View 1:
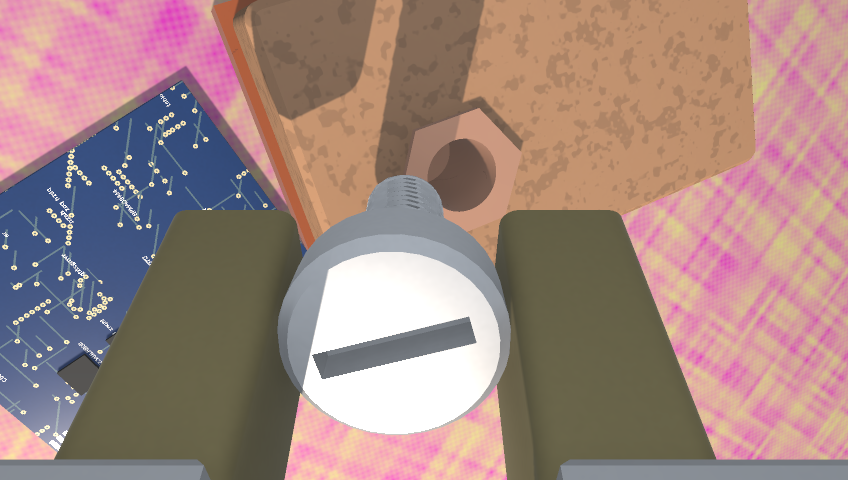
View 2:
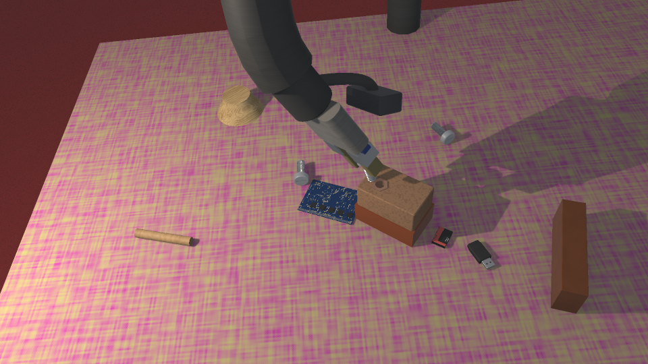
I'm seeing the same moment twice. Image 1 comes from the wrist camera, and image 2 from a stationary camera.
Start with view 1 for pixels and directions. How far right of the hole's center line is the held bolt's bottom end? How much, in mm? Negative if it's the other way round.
-11
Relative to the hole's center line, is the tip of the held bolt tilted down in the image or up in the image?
up
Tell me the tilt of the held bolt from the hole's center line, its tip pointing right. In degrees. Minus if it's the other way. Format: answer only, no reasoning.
19
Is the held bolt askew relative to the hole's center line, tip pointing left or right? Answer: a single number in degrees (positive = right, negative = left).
19
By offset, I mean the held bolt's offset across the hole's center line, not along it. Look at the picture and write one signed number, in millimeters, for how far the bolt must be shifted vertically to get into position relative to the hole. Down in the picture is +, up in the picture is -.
-4 mm
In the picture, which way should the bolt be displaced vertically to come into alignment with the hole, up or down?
Up
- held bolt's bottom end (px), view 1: [405, 210]
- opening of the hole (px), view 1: [462, 175]
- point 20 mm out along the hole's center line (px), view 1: [519, 206]
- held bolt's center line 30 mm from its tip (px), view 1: [397, 304]
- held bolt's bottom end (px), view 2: [372, 179]
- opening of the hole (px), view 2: [379, 184]
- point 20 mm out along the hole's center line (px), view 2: [380, 174]
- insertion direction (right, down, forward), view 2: [0.08, 0.63, 0.77]
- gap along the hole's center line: 4 mm
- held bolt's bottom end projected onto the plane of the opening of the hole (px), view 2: [372, 180]
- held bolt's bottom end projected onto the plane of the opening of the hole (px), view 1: [397, 203]
